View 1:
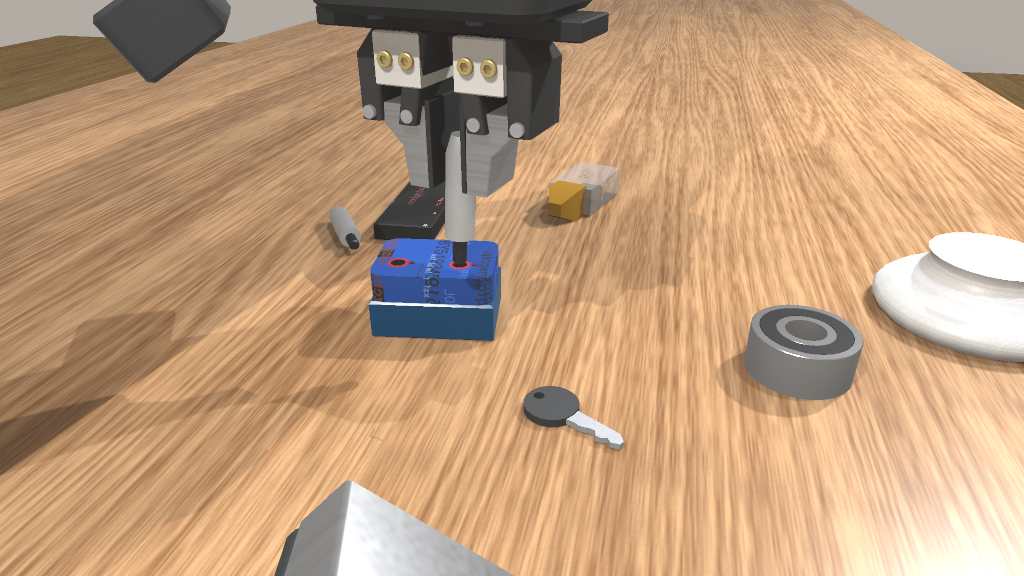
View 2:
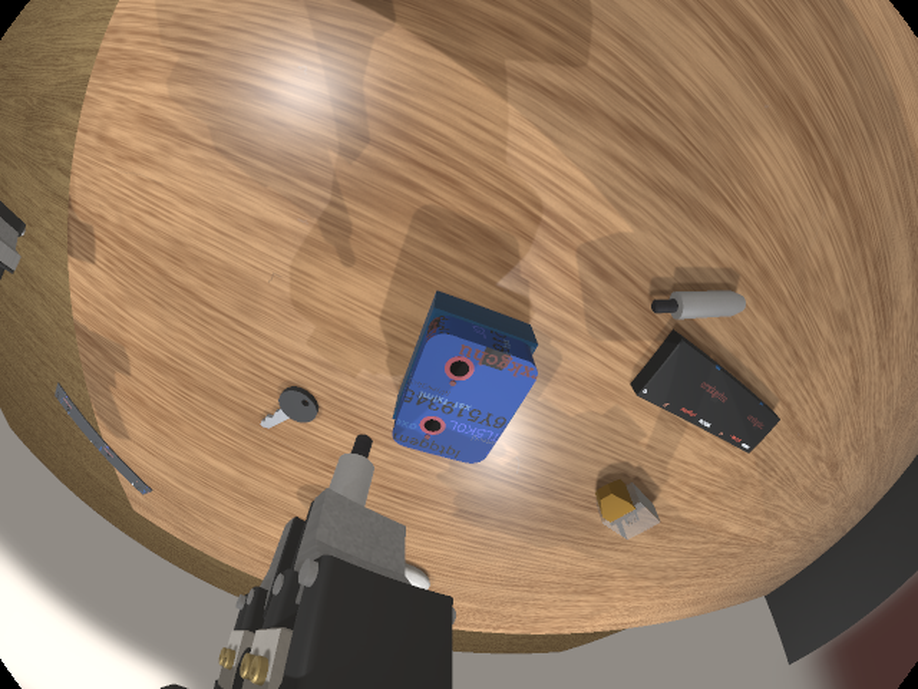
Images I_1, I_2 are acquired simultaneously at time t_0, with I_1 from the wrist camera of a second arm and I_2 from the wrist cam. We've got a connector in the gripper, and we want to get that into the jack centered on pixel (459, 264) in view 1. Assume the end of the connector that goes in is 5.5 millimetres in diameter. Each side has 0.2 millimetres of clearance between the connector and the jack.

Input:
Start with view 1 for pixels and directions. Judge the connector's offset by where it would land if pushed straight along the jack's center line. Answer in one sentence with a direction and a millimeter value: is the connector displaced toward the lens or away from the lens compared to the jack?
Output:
It is displaced 21 mm toward the lens.
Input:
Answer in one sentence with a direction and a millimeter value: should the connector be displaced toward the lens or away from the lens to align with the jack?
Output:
It should be displaced 21 mm away from the lens.
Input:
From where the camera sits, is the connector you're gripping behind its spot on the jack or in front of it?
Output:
In front
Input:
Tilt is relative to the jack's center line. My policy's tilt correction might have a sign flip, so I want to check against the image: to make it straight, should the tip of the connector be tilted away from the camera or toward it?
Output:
The tip should be tilted toward the camera.
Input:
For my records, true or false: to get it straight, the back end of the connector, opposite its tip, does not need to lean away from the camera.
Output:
False
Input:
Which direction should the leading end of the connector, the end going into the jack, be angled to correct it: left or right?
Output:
right
